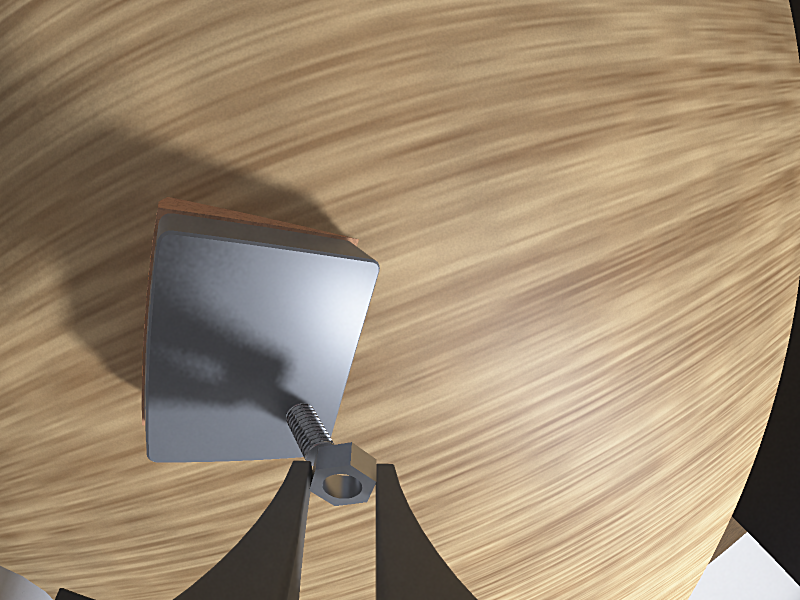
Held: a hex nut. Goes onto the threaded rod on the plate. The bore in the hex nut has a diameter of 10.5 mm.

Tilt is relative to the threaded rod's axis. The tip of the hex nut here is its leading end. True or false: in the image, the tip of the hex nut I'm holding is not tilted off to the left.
True
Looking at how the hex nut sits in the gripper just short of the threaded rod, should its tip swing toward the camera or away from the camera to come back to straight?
Its tip should swing 8° toward the camera.
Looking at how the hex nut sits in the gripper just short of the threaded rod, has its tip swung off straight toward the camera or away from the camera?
Its tip has swung 8° away from the camera.
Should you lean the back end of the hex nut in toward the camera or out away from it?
away
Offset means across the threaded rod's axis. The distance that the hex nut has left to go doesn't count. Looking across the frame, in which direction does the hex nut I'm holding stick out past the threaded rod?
To the right.
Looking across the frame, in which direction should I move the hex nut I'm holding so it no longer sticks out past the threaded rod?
To the left.
